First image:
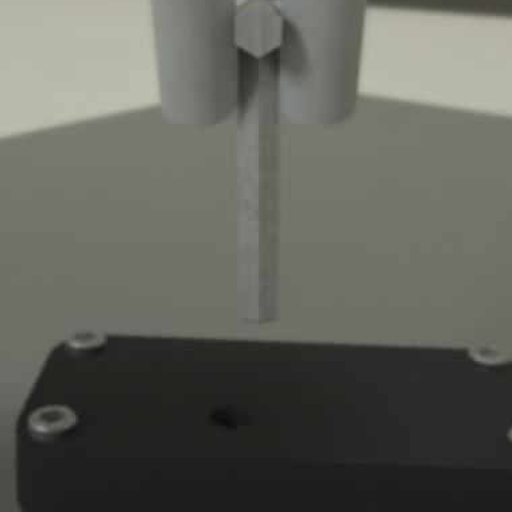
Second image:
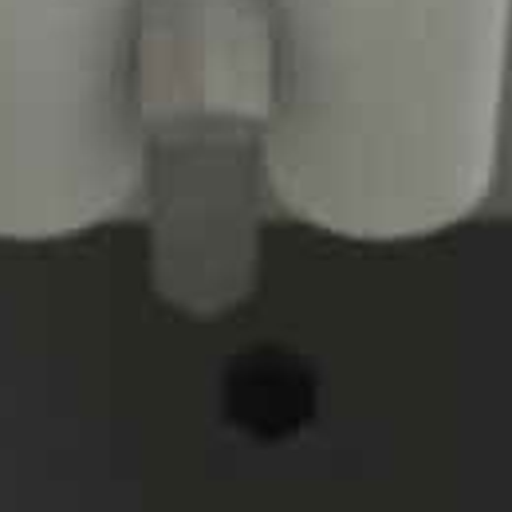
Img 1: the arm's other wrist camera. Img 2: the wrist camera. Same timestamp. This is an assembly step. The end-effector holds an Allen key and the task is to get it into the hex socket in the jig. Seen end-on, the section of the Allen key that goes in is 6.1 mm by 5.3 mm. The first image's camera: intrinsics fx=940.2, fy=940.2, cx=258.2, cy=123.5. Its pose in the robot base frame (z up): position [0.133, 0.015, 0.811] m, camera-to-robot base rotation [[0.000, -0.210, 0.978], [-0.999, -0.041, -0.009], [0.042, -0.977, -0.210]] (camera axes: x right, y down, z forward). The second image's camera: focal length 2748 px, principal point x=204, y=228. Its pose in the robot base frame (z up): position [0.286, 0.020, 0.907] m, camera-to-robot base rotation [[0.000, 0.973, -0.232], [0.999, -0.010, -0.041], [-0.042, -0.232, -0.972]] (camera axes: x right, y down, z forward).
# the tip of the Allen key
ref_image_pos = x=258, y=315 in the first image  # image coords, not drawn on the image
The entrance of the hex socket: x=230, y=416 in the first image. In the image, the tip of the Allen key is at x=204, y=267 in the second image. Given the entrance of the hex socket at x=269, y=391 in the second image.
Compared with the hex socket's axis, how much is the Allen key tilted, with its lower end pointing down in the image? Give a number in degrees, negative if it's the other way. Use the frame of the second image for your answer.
0
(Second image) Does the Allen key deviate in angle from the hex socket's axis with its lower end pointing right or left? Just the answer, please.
Left
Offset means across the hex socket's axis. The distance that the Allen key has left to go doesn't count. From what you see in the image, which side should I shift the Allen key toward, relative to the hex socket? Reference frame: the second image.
The right
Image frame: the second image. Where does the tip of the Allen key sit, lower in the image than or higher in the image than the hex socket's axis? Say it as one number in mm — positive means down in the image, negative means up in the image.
-3.9
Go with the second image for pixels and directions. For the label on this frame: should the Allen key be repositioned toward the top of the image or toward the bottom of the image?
Bottom
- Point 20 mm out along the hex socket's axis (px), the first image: x=235, y=286
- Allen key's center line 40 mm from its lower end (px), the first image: x=258, y=21
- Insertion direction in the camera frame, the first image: [-0.04, 0.98, 0.21]
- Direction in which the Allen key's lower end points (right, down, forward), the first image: [0.00, 0.98, 0.21]
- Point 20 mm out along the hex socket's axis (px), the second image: x=262, y=326
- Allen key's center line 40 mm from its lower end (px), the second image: x=204, y=60
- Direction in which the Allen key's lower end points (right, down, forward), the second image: [0.00, 0.23, 0.97]
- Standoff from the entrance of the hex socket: 17.5 mm
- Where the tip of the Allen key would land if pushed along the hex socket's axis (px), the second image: x=216, y=329
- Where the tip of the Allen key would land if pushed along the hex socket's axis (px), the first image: x=253, y=431
